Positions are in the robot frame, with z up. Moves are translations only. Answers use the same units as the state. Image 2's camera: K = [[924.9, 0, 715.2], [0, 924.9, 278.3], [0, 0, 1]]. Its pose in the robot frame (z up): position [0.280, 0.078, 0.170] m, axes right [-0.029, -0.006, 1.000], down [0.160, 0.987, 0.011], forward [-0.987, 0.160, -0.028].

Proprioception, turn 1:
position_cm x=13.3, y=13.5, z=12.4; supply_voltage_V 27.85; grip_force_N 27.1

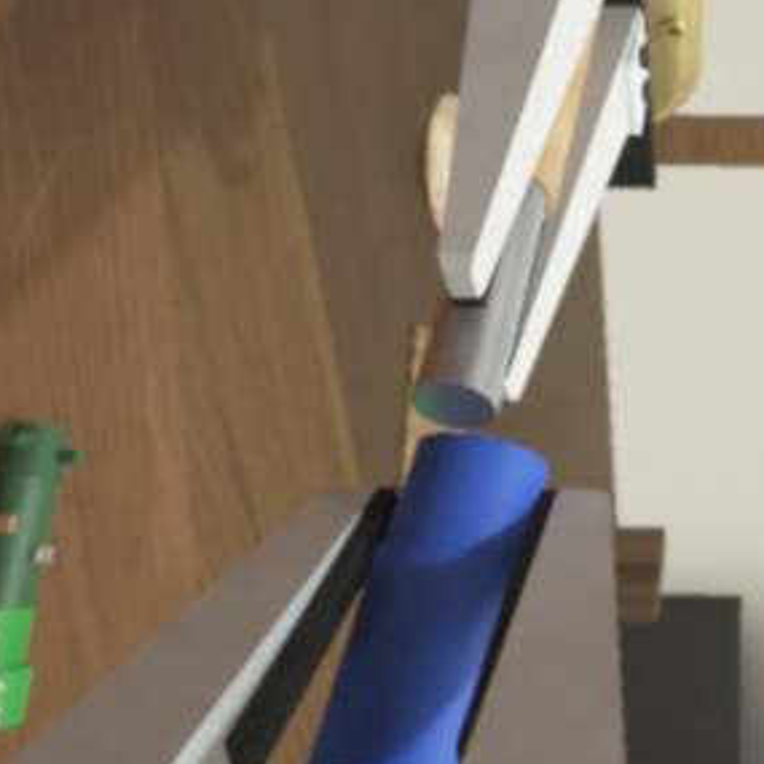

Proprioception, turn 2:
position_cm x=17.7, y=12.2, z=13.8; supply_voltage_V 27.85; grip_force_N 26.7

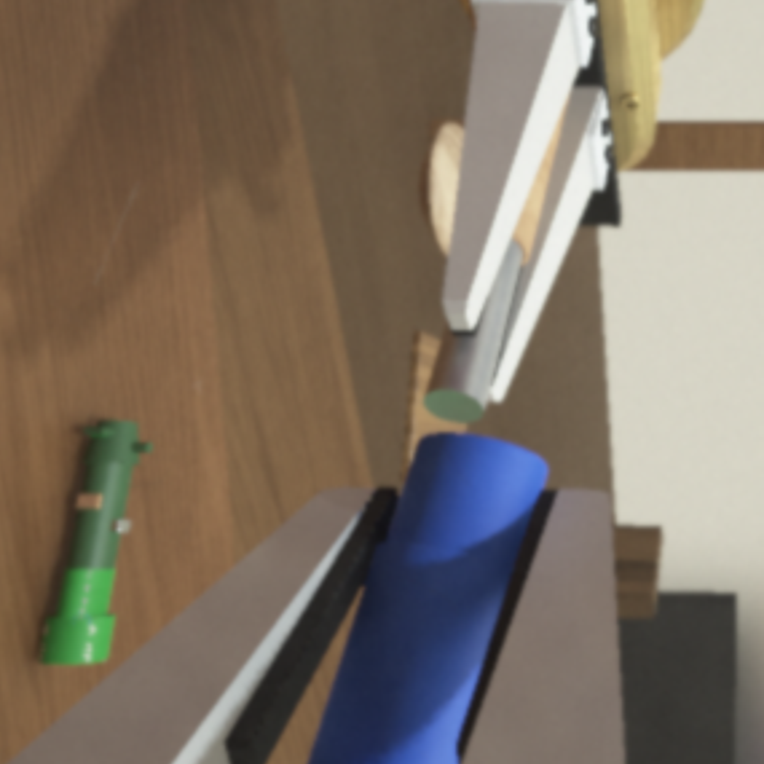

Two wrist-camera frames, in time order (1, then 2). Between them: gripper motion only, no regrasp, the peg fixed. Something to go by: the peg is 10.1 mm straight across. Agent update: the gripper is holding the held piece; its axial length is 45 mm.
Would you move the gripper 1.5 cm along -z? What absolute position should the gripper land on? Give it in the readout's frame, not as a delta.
x=17.7, y=12.2, z=12.3
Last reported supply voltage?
27.85 V
